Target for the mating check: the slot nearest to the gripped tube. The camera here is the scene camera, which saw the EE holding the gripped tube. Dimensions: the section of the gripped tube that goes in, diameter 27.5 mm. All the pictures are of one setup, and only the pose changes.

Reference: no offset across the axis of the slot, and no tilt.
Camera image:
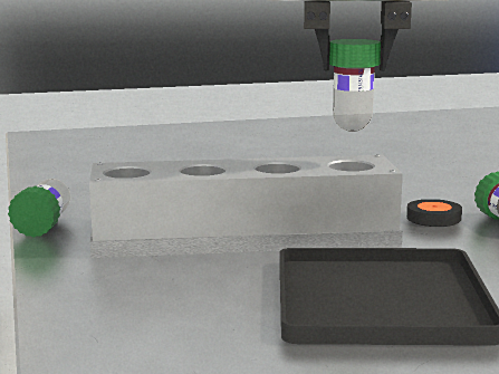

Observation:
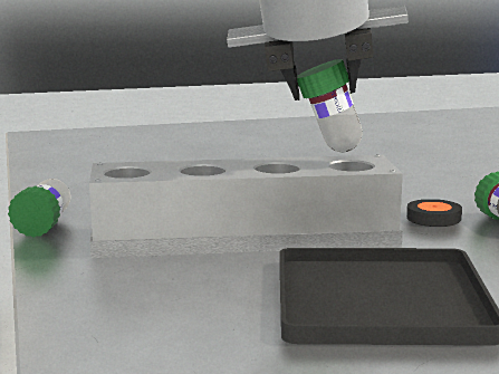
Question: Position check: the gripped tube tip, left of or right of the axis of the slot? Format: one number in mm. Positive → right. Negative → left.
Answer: -2
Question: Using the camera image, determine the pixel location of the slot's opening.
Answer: [351, 165]
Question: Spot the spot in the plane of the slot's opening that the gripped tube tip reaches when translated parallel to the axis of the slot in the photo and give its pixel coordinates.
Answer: [348, 165]
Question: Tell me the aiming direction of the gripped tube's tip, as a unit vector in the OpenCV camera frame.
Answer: [0.37, 0.89, 0.28]

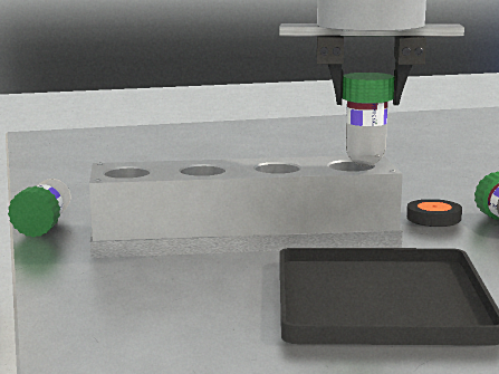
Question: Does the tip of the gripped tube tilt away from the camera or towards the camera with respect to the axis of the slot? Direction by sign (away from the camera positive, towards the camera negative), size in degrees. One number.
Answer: 0
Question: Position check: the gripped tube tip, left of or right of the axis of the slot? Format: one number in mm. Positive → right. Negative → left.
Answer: 10
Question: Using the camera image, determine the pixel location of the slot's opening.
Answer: [351, 165]
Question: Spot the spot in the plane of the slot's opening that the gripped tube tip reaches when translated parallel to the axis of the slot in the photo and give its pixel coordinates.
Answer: [364, 170]
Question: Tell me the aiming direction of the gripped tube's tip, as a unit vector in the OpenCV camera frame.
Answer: [0.01, 0.94, 0.34]

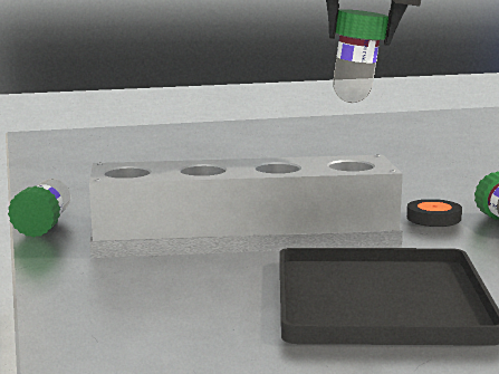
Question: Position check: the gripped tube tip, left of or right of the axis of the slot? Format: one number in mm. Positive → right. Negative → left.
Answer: -2
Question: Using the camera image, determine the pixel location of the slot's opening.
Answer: [351, 165]
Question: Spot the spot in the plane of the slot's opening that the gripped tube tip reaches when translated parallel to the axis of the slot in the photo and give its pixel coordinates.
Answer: [347, 162]
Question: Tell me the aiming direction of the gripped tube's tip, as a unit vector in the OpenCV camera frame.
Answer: [-0.11, 0.93, 0.35]

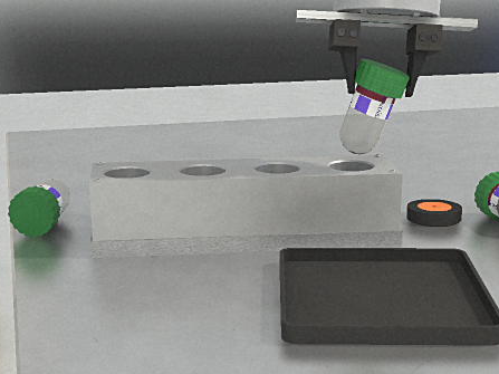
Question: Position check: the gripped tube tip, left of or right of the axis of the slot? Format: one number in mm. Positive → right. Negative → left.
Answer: 1
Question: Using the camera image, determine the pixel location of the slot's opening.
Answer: [351, 165]
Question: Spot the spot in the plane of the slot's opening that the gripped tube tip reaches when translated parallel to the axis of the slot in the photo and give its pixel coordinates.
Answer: [352, 170]
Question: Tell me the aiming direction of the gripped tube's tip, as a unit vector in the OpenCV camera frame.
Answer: [-0.32, 0.88, 0.35]

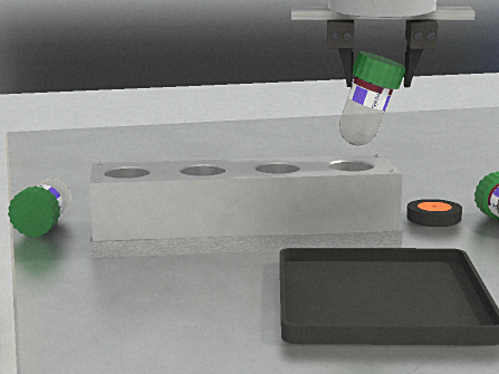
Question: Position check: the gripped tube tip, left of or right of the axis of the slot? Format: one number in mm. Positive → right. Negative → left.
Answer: 0
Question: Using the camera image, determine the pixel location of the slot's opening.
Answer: [351, 165]
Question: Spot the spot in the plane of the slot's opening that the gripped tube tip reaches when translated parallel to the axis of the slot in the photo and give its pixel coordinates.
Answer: [351, 166]
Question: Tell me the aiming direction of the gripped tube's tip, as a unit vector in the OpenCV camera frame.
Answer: [-0.30, 0.89, 0.34]
